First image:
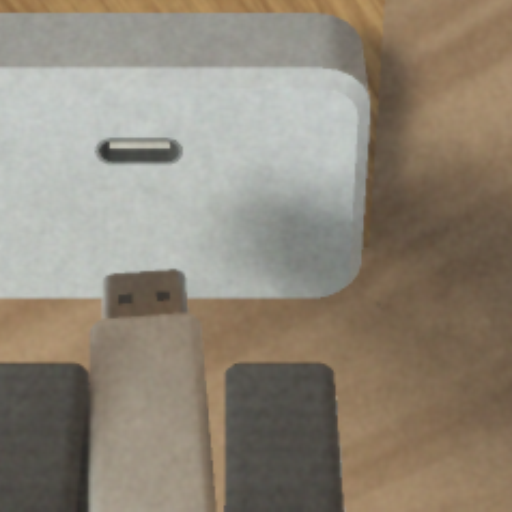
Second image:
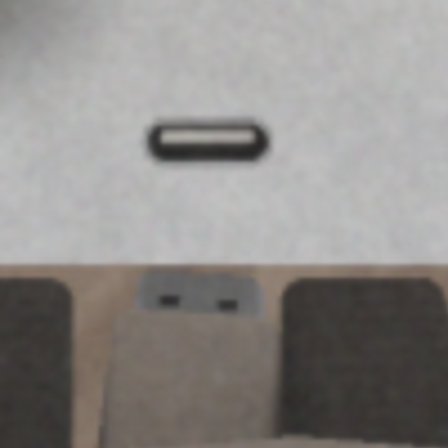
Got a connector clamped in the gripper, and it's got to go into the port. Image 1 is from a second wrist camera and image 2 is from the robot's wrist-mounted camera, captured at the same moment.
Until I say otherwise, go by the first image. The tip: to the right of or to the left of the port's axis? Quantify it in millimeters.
Right, 1 mm
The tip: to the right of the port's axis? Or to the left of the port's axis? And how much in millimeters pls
Right, 1 mm
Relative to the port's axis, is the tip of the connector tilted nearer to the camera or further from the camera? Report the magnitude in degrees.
Further, 0.8°
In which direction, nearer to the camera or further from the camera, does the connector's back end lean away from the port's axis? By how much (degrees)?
Nearer, 0.8°
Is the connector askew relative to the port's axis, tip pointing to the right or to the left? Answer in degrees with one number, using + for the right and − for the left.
-5.1
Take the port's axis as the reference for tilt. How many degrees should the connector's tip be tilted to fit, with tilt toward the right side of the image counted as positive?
5.1°
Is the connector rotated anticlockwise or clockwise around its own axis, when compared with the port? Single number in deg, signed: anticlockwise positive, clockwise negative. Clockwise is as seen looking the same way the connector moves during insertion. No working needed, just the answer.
0.0
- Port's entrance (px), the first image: (139, 151)
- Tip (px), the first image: (143, 278)
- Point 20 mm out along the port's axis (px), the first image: (126, 304)
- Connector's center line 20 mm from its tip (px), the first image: (151, 469)
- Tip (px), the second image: (200, 288)
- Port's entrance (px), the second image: (207, 142)
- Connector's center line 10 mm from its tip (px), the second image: (194, 395)
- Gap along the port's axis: 17 mm
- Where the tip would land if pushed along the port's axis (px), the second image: (187, 140)
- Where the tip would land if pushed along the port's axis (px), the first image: (152, 152)
